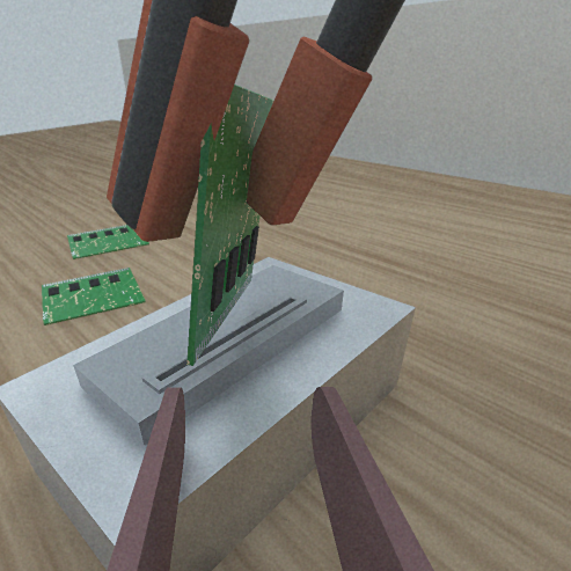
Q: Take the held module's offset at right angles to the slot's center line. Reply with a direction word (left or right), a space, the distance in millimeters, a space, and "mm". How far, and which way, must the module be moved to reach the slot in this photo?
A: right 2.3 mm
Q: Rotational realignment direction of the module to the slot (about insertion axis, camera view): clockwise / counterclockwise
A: clockwise
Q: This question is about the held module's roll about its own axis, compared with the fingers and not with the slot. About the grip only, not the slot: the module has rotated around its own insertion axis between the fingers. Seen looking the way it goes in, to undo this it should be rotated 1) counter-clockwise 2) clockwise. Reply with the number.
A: 2
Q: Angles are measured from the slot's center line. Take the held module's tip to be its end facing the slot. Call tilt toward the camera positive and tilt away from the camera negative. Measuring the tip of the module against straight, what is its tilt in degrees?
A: +6°
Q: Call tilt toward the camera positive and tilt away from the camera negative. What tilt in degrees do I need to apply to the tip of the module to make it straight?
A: -6°
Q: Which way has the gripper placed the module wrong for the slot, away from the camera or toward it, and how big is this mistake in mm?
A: Toward the camera, 12.0 mm.
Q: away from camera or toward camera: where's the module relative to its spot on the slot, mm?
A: toward camera, 12.0 mm
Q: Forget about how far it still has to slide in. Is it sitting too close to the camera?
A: Yes
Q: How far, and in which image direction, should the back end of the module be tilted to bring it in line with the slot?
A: 9° to the left
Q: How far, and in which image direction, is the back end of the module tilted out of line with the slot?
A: 9° to the right
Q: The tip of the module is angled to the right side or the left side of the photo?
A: It is angled to the left side.
